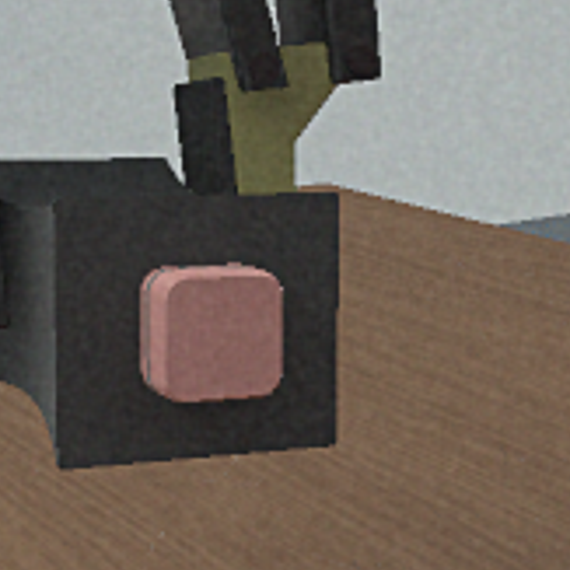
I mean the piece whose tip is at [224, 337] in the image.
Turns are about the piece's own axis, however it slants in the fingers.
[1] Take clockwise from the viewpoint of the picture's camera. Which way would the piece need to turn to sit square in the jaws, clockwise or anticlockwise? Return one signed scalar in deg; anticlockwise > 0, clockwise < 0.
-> 5

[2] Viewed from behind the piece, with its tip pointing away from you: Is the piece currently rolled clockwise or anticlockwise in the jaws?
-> anticlockwise

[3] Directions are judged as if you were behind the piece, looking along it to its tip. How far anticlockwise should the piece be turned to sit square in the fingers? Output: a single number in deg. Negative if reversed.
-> -5
